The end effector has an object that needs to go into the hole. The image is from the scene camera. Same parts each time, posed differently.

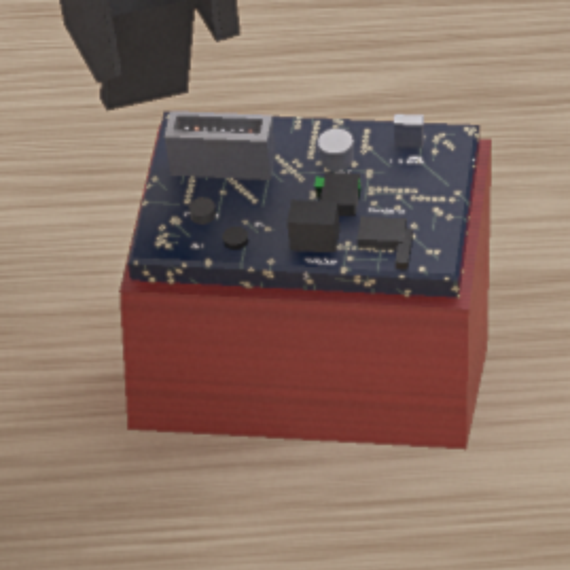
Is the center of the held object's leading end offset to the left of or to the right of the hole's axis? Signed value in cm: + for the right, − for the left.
-1.5
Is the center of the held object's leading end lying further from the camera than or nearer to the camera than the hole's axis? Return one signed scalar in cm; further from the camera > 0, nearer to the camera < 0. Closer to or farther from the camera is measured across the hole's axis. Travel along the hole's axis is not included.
+0.3
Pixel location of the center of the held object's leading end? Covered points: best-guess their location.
x=144, y=96

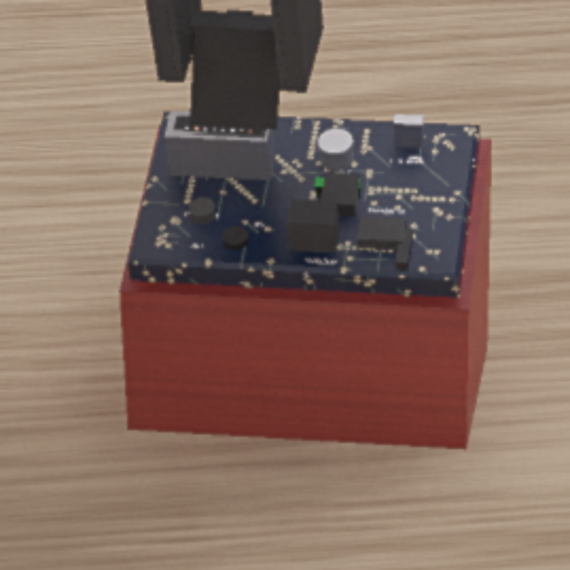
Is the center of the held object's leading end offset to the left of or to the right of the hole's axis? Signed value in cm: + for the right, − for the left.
+0.3
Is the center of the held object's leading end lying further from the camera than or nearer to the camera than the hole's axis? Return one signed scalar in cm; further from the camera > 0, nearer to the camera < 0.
-0.1
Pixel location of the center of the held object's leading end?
x=233, y=121
